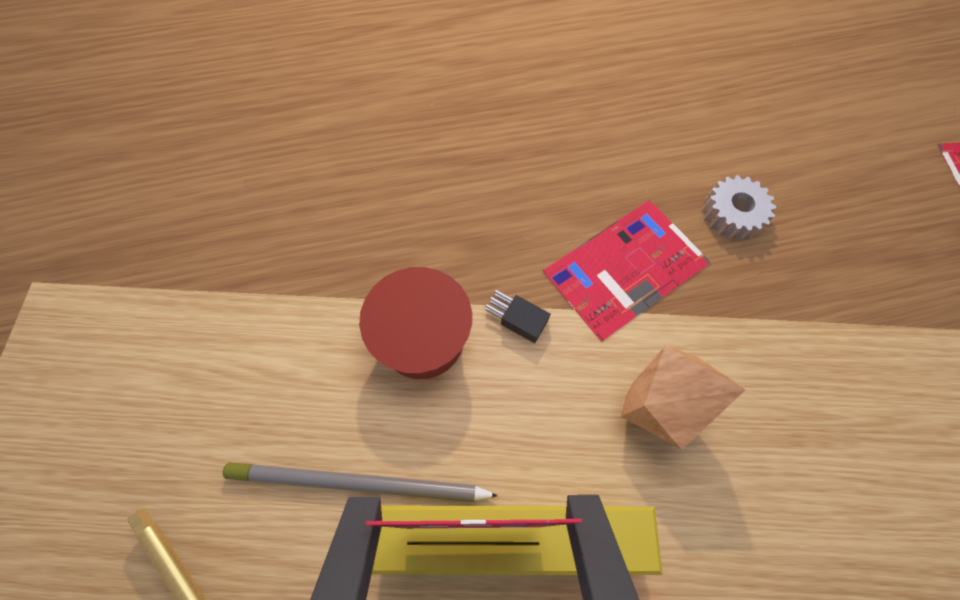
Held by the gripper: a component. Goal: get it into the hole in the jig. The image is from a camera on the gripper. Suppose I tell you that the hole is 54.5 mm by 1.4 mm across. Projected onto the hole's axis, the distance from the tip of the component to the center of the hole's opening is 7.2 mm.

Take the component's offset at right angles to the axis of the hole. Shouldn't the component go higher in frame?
No
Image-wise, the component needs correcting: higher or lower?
Lower
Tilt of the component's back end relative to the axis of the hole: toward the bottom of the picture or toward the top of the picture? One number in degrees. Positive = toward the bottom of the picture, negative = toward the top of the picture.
-2.7
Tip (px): x=474, y=526
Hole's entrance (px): x=473, y=543
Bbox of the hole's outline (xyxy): [409, 541, 537, 545]
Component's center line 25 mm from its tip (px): x=474, y=525
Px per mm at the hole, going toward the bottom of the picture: 2.7
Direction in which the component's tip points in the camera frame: [-0.01, 0.42, 0.91]
